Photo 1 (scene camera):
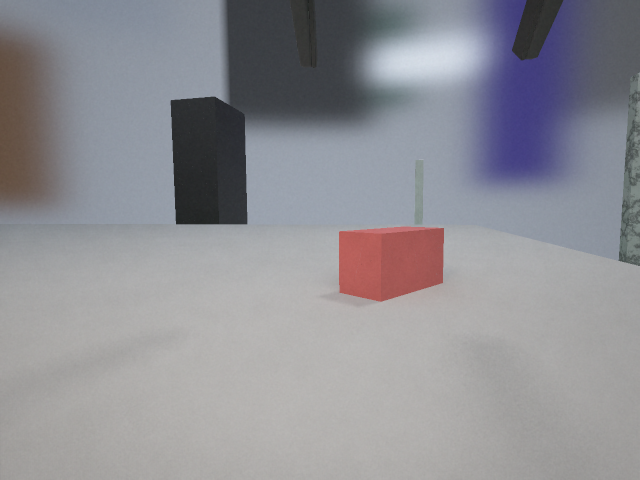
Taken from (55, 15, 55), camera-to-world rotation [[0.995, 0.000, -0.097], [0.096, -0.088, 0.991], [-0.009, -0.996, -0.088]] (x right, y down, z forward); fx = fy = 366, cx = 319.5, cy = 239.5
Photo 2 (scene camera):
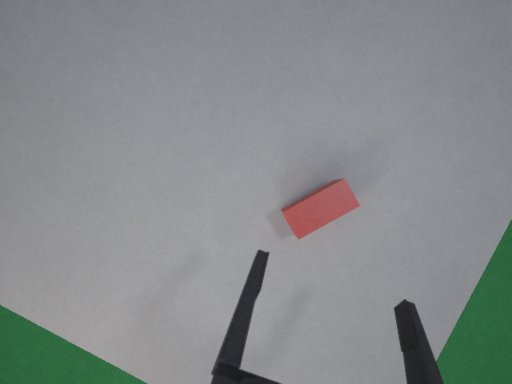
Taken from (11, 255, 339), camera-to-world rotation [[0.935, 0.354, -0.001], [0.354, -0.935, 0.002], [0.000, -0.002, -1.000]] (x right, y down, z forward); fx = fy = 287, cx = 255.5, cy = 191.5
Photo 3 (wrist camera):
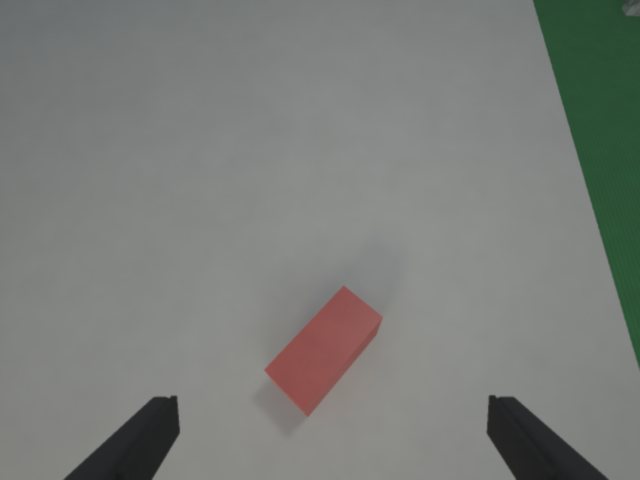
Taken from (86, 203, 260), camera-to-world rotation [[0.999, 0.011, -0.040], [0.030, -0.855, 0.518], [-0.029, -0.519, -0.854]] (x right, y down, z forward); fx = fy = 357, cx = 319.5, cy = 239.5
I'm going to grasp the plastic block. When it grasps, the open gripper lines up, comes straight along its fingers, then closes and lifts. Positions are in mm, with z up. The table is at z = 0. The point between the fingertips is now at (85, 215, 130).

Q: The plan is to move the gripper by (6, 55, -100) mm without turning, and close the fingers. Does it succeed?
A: Yes
